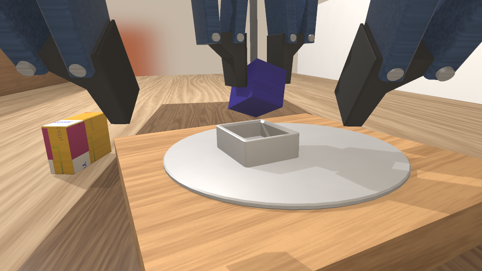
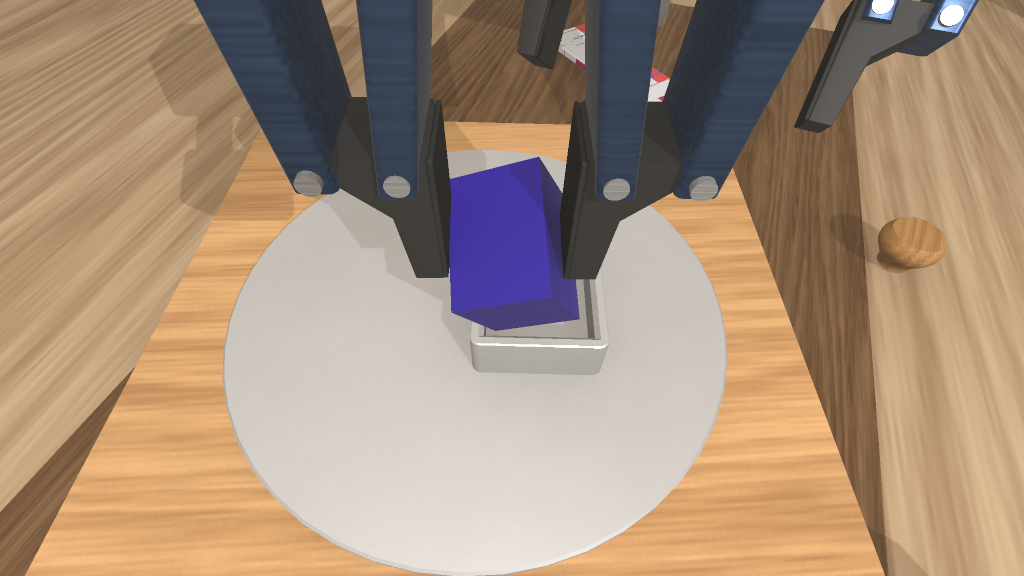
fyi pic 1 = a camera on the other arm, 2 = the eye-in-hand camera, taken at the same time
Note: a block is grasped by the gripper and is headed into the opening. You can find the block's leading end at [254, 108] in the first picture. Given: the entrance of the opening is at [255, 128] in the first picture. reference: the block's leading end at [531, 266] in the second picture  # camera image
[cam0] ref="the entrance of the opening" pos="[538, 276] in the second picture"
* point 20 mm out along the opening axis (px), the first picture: [255, 97]
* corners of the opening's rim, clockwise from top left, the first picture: [222, 125], [260, 120], [292, 132], [248, 139]
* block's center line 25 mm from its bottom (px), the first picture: [258, 73]
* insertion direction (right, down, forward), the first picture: [0.02, 0.96, 0.27]
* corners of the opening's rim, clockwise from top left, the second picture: [490, 227], [585, 229], [595, 335], [483, 332]
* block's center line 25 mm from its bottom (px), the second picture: [495, 234]
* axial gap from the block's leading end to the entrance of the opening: 12.1 mm
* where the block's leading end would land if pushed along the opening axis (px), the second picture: [529, 293]
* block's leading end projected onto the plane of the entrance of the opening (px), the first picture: [254, 126]
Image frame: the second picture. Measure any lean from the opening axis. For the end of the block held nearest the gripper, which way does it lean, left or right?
left
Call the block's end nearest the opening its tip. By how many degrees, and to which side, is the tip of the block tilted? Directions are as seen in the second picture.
19.2° to the right
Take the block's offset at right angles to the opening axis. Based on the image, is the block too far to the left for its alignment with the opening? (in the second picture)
Yes
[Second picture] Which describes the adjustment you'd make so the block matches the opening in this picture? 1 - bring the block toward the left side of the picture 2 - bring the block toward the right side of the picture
2
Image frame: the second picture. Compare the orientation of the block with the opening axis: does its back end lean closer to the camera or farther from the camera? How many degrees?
closer, 24.9°
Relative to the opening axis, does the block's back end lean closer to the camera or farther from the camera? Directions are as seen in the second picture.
closer
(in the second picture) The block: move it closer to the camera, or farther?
Farther
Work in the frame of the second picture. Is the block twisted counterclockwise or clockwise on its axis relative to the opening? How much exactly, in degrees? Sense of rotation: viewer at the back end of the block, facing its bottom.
counterclockwise, 1.1°
